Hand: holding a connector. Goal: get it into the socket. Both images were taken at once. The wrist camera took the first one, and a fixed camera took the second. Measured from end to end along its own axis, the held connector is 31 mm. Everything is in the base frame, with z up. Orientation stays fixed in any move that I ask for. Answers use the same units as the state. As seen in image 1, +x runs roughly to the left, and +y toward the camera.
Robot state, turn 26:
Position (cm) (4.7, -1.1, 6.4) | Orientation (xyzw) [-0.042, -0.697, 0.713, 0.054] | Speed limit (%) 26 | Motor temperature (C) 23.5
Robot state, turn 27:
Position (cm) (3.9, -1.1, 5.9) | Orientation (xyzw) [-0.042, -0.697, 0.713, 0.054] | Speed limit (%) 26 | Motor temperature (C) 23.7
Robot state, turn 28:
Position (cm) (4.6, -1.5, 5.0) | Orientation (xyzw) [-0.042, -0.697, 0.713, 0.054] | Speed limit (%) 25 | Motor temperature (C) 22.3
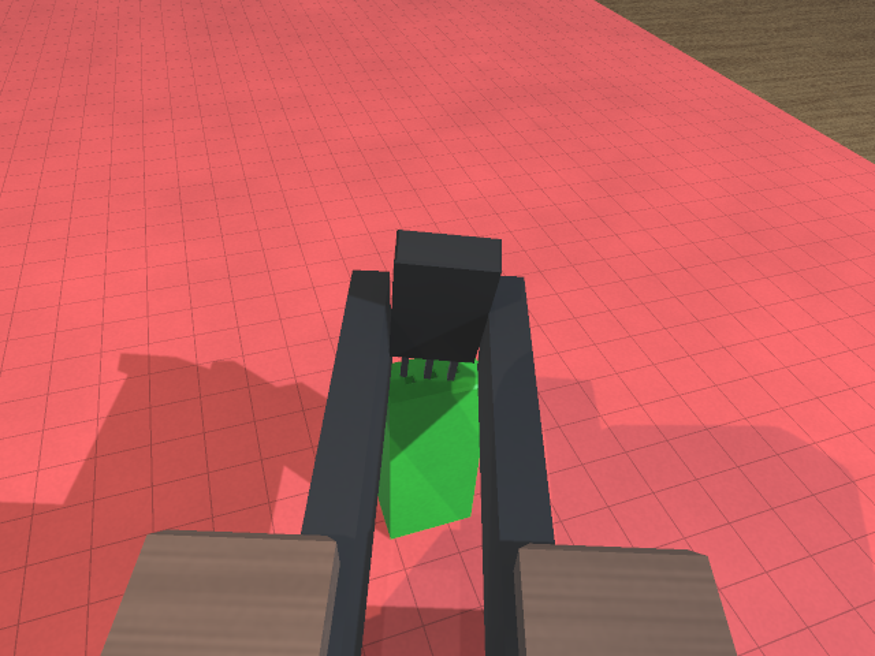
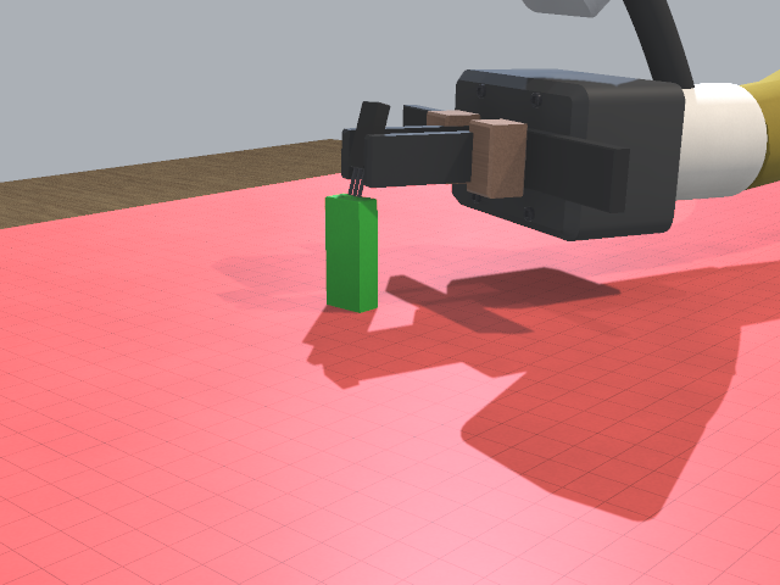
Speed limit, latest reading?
25%
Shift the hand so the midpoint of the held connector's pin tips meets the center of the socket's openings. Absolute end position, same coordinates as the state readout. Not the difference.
(4.5, -1.6, 4.9)
